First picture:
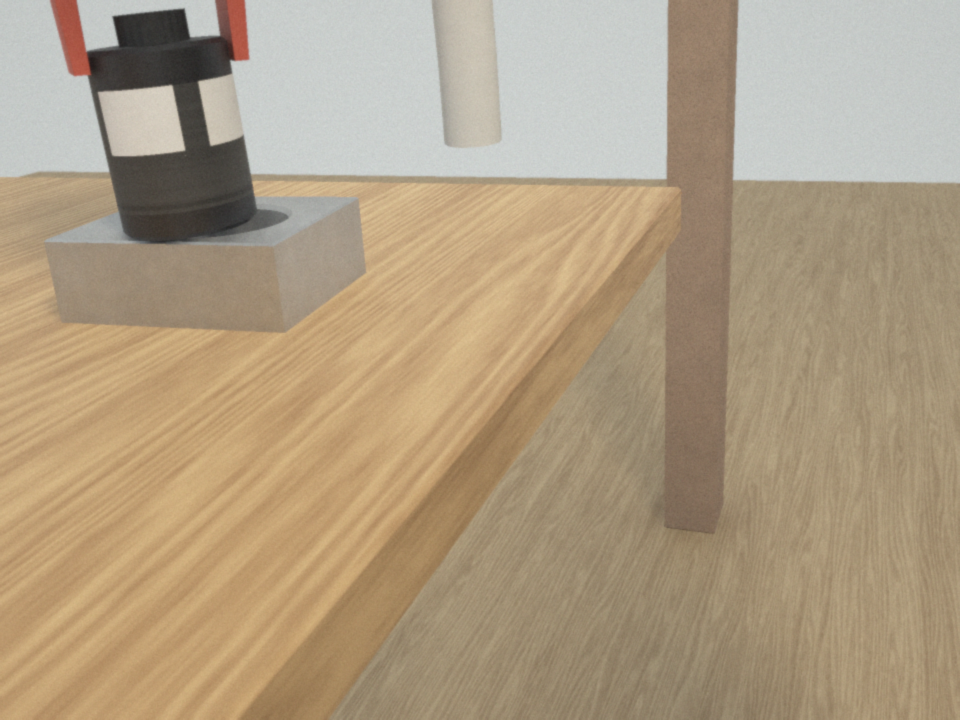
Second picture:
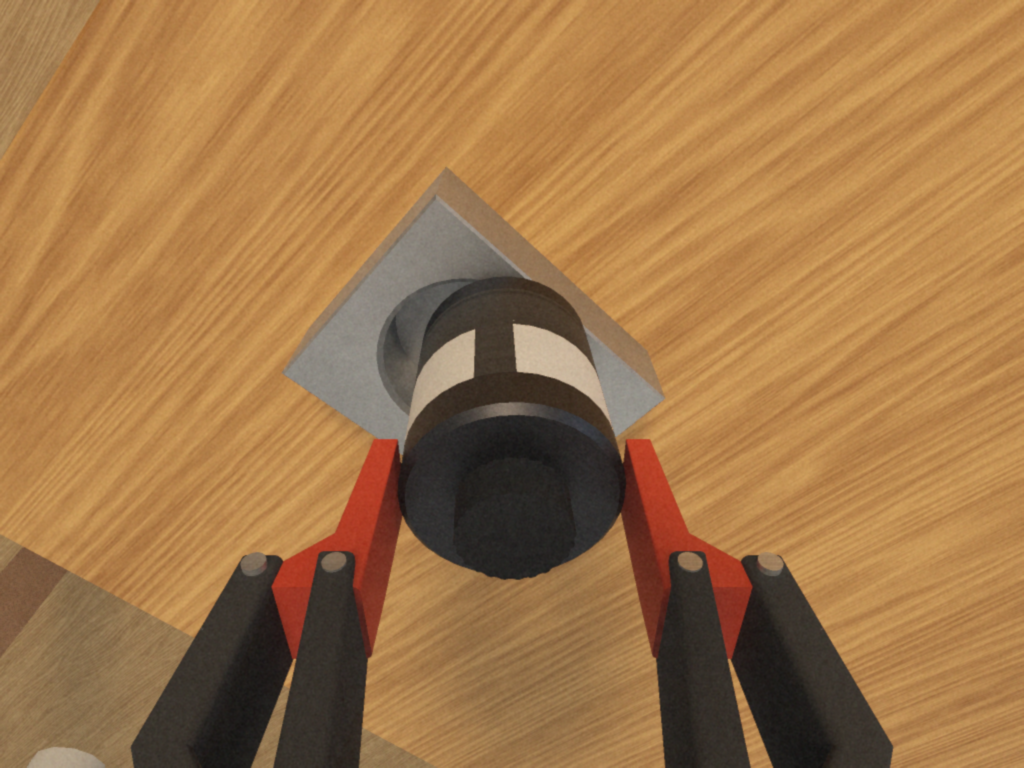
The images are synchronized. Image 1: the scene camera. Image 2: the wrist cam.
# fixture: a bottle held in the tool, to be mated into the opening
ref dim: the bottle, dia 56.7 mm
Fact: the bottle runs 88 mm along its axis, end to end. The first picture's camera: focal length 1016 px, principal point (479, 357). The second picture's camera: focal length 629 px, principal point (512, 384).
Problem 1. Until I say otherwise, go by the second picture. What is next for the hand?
Swing the bottle's back end 2° left, pivoting on its leading end. Move the bottle 12.6 mm left and 7.0 mm farther from the camera. Then push it straight in.
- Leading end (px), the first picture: (192, 224)
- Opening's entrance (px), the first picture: (219, 220)
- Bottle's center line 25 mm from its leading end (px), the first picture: (180, 167)
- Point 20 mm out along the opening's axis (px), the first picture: (212, 175)
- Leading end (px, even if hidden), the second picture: (504, 350)
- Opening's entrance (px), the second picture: (467, 363)
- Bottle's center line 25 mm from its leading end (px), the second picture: (506, 389)
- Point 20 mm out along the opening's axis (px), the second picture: (464, 394)
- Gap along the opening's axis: 1.2 mm
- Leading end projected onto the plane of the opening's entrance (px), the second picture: (504, 348)
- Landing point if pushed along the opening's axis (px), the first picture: (192, 227)
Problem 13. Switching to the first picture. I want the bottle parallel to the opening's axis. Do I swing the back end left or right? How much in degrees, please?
2° right
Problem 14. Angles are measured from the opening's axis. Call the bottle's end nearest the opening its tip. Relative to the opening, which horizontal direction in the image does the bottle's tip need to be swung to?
Left
